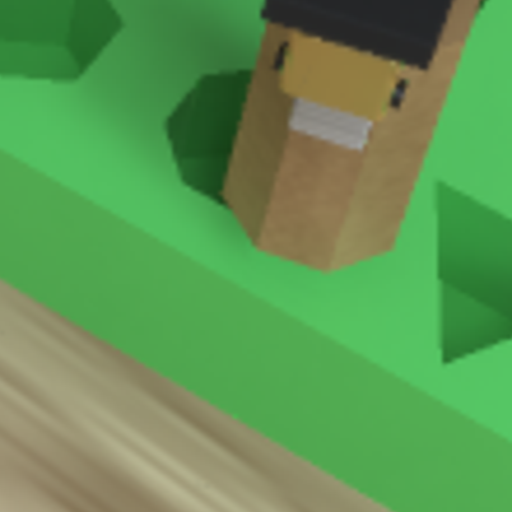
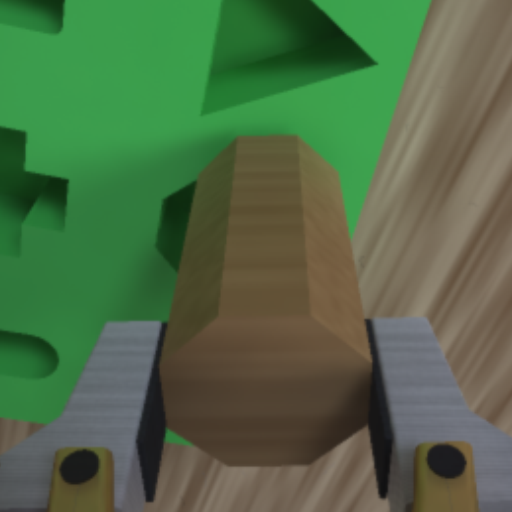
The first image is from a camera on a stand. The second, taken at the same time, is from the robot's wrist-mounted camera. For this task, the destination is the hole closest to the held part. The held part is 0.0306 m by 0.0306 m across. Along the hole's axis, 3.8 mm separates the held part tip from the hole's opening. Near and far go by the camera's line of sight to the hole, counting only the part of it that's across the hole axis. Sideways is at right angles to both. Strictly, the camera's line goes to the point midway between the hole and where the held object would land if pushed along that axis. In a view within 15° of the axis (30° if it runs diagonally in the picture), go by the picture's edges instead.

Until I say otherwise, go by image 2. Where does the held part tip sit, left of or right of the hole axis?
Right

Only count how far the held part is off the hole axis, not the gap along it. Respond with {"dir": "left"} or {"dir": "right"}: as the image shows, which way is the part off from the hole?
{"dir": "right"}

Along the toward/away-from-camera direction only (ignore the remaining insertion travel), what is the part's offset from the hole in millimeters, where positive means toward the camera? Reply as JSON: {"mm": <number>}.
{"mm": 13.4}
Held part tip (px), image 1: (316, 194)
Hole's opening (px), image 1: (261, 141)
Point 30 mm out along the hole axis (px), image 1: (290, 39)
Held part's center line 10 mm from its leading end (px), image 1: (326, 161)
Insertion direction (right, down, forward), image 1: [0.04, 0.56, 0.83]
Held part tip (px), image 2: (269, 197)
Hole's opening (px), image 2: (226, 236)
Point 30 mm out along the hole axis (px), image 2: (217, 317)
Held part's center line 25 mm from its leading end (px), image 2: (268, 262)
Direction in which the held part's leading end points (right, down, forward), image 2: [-0.01, -0.50, 0.87]
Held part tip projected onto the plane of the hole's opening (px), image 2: (269, 189)
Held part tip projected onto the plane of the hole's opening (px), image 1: (312, 207)

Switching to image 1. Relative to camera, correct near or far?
Far

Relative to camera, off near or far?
Near
